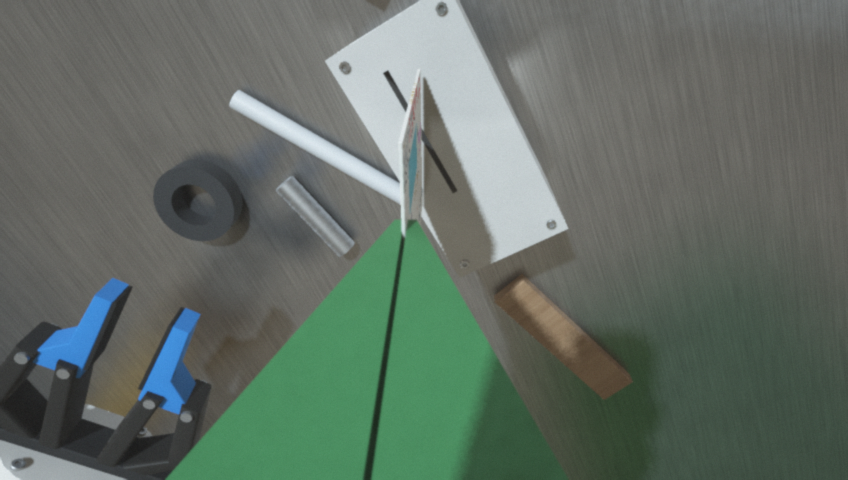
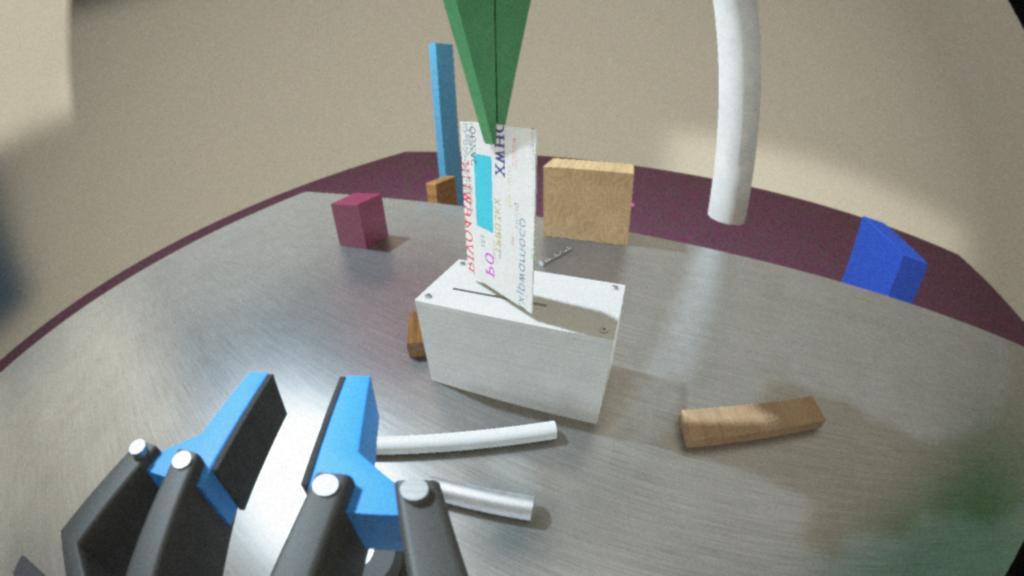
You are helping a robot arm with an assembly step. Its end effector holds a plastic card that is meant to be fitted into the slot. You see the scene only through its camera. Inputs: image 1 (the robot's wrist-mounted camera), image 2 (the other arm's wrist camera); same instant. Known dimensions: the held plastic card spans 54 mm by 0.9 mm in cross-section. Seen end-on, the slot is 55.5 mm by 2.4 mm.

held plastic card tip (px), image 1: (420, 140)
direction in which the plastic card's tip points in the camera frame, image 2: [0.01, 0.86, 0.51]
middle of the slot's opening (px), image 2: (497, 296)
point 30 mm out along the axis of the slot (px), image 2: (494, 245)
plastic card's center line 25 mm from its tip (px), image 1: (417, 162)
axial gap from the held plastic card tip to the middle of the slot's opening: 0.0042 m
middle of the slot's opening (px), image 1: (422, 134)

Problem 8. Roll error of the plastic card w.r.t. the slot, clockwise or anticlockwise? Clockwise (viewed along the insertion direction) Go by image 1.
clockwise

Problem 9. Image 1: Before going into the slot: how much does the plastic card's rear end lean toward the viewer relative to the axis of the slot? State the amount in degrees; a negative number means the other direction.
-0.9

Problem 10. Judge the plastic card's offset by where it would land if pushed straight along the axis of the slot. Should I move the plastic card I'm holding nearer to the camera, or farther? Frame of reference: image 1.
I should move it nearer.

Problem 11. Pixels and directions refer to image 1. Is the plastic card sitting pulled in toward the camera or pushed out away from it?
Pushed out away from the camera, 1.1 mm.

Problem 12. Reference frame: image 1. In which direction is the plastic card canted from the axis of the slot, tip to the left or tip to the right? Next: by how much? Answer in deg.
1.3° left

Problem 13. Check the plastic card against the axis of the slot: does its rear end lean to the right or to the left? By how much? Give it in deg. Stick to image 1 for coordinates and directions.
1.3° right
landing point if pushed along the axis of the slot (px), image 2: (497, 297)
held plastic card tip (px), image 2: (497, 291)
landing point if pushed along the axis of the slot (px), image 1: (421, 137)
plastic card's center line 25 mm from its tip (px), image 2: (496, 248)
